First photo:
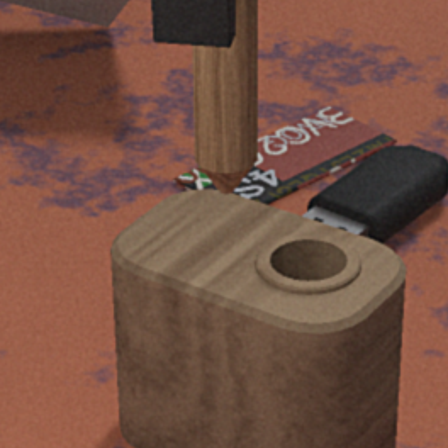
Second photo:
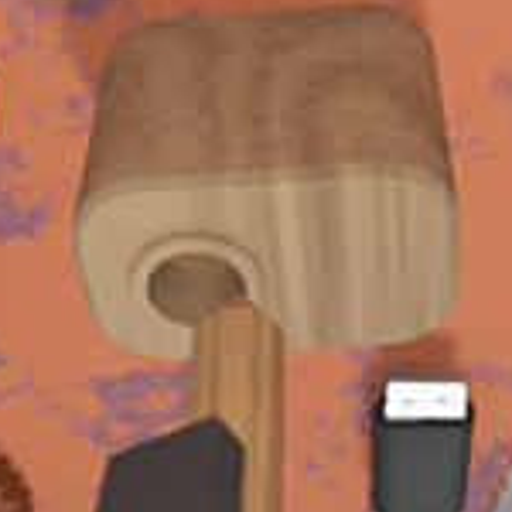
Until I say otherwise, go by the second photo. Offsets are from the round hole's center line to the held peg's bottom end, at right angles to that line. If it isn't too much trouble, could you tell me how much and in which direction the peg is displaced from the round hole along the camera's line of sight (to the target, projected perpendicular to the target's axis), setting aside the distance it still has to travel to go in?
14.8 mm toward the camera
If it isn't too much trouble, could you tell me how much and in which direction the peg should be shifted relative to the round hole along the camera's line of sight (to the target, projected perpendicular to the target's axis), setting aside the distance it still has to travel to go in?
14.8 mm away from the camera
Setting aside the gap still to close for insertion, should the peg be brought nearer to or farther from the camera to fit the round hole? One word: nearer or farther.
farther
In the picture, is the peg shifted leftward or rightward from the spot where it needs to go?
It's shifted rightward.
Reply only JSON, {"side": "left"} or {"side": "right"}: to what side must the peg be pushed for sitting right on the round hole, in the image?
{"side": "left"}
